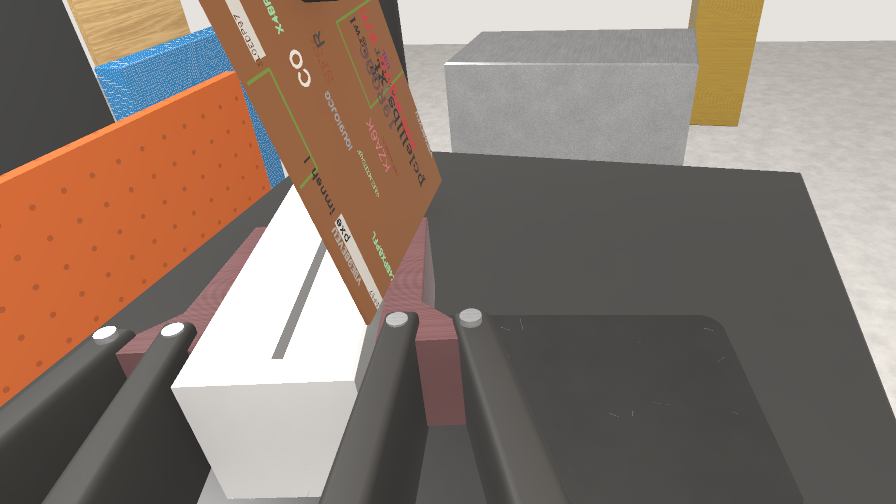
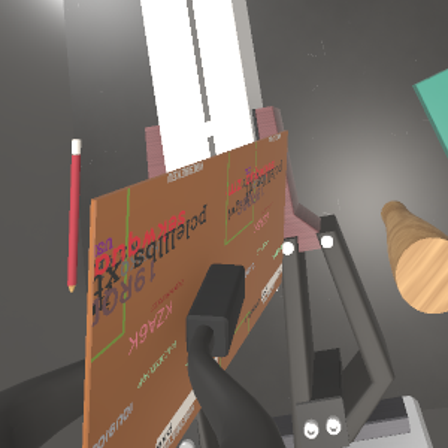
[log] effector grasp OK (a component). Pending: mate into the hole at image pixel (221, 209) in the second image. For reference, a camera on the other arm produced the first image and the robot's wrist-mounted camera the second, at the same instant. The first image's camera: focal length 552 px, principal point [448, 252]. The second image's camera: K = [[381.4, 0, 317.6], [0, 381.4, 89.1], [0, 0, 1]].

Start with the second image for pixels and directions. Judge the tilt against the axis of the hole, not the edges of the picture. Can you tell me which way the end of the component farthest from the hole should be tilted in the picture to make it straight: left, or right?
Right

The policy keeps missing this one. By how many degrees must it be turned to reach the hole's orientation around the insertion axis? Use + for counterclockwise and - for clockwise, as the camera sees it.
12°

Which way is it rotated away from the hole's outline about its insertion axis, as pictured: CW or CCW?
CW

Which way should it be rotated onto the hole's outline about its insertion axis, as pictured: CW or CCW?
CCW

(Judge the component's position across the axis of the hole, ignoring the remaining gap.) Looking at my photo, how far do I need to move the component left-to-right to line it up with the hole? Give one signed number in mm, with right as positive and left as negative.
-24 mm

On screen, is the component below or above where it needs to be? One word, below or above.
above

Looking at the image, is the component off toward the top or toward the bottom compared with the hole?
It's off toward the top of the image.

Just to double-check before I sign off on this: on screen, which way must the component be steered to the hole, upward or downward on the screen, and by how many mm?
Downward, 3 mm

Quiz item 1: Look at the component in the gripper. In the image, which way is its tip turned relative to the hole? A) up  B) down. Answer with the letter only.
A
